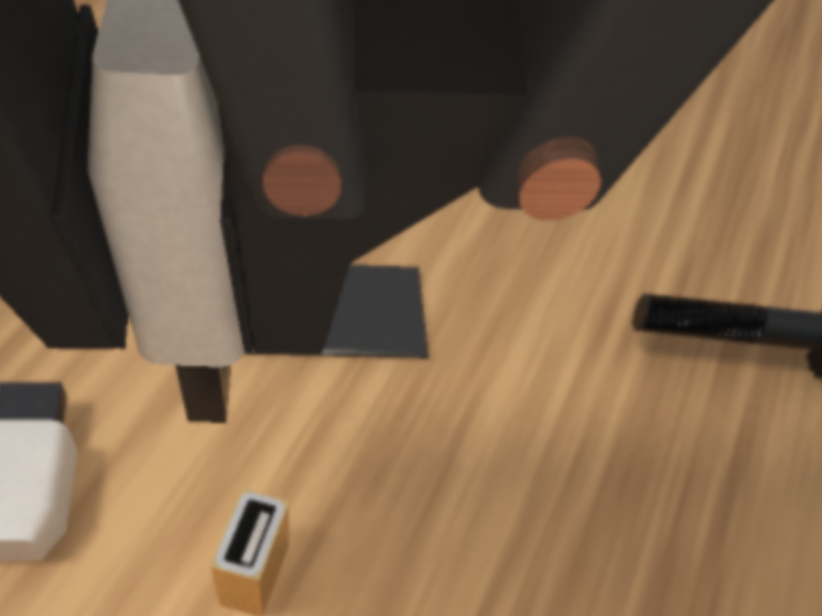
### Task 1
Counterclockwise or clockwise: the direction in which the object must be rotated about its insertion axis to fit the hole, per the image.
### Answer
clockwise
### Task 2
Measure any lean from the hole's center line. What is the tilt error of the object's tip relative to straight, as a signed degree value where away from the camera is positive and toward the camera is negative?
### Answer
+2°
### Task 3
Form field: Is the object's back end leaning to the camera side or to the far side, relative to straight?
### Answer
The back end leans 2° to the camera side.
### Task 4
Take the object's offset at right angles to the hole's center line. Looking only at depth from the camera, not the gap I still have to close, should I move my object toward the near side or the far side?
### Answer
Toward the far side.
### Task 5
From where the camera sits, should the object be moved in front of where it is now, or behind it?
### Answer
behind
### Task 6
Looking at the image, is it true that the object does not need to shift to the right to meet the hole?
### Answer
No
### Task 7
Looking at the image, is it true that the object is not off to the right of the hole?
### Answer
Yes
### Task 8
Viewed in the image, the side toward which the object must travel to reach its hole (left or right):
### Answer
Right
